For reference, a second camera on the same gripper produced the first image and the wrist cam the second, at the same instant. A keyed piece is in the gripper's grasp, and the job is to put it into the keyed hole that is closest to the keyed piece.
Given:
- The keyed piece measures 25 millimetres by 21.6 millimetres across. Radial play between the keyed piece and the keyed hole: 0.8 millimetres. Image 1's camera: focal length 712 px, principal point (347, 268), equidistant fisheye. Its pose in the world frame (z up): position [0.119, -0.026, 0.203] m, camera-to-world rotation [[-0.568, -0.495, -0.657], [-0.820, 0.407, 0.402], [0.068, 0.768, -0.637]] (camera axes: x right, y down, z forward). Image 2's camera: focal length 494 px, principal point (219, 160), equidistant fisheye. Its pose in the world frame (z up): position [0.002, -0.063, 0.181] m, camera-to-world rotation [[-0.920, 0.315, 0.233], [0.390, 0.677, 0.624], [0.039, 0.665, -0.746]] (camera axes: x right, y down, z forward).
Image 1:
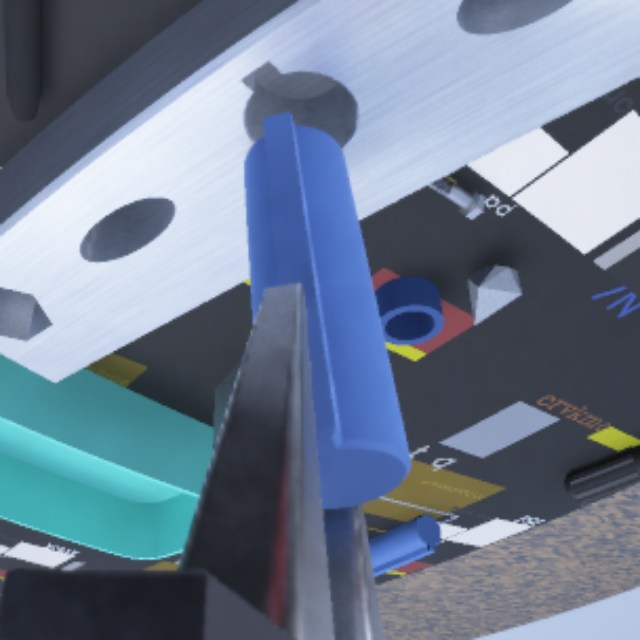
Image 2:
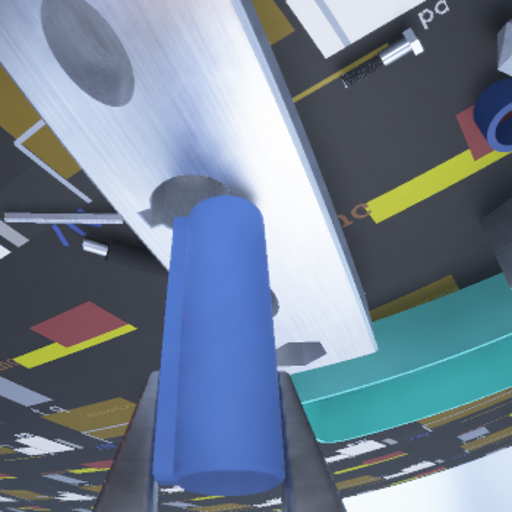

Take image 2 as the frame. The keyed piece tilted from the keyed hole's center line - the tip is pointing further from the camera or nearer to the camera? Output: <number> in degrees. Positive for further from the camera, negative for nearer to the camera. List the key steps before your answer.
If it were straight, the keyed piece would be seen about 49° from end-on
It's seen about 44° from end-on
Its rear end leans 49 - 44 = 5° nearer to the camera, so its tip points further from the camera
=> 5
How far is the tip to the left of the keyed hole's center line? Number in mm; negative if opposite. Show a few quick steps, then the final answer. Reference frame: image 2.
Tip at (225, 222), keyed hole at (191, 205)
Gap along the axis ≈ 2.9 mm
Pushed straight in, it lands at (225, 214)
Its miss has a component of 33.1 px to the right
Scale that way ≈ 3.55 px/mm
Offset = 33.1 / 3.55 = 9.3 mm
=> -9.3
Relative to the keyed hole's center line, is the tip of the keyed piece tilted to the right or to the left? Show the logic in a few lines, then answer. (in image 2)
Tip at (225, 222)
50 mm back along its center line: (227, 383)
If it were straight, that would be at (236, 390)
The difference has a component of 8.9 px to the left
At about 4.62 px/mm, that's 8.9 / 4.62 = 1.9 mm
Its rear end leans asin(1.9 / 50) = 2° that way, so its tip points to the right
=> Right
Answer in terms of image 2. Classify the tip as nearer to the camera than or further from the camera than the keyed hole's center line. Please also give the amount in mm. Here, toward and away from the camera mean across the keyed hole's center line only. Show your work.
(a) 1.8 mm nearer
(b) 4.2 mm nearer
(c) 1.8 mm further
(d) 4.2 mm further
Image 2: tip at (225, 222), keyed hole at (191, 205)
Image 1: tip at (294, 164), keyed hole at (301, 118)
Let g be the gap along the axis, d the offset away from image 2's camera, and s the offset to the right in image 2
s ≈ 9.3 mm
In image 2 it looks 4.6 mm out along the axis: 0.73 g + 0.68 d - 0.03 s = 4.6
In image 1 it looks -1.9 mm across the axis (right is positive): -0.97 d + 0.23 s = -1.9
Solving: g = 2.8 mm, d = 4.2 mm
=> d
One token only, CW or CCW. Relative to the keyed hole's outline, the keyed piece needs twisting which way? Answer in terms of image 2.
CCW
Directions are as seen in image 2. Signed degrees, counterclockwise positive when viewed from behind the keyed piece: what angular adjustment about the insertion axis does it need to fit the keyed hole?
+23
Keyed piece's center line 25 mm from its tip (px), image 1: (305, 247)
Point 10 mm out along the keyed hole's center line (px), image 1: (302, 150)
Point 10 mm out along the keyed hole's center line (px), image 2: (191, 233)
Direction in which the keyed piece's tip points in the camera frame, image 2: [0.00, -0.60, 0.80]
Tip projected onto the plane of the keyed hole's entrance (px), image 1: (293, 155)
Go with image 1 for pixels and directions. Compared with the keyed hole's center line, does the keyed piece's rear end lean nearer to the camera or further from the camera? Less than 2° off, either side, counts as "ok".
Nearer
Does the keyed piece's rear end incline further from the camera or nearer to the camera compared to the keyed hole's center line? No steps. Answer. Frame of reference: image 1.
Nearer
